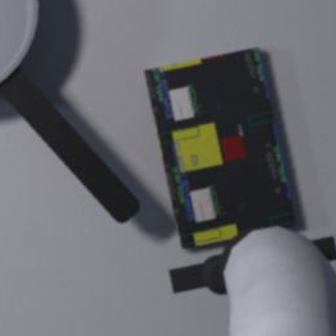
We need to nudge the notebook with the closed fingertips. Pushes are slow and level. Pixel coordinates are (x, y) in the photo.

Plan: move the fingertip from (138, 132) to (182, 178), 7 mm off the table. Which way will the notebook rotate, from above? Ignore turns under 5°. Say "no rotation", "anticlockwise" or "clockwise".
anticlockwise
